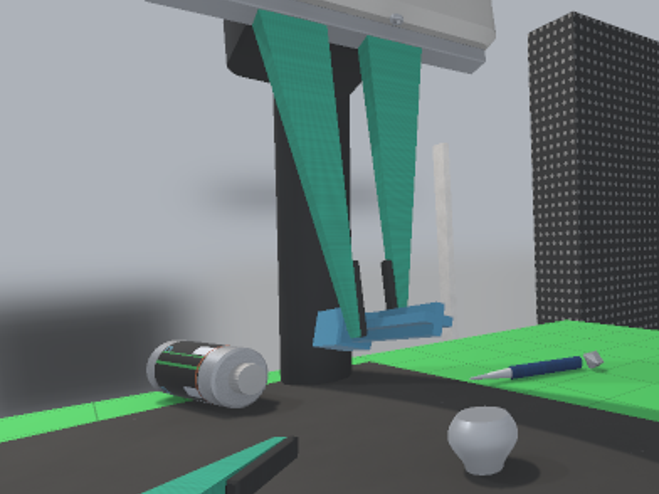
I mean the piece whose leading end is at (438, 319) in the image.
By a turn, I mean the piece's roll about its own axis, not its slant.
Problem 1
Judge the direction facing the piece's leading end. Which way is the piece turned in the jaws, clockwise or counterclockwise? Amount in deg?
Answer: 15° clockwise
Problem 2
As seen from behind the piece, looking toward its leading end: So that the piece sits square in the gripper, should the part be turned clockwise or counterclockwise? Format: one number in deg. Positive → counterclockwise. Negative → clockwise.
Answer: -15
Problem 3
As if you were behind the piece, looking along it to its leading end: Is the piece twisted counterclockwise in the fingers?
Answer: Yes
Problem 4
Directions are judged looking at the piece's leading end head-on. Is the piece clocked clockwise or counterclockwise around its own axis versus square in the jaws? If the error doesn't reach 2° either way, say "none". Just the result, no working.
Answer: Clockwise
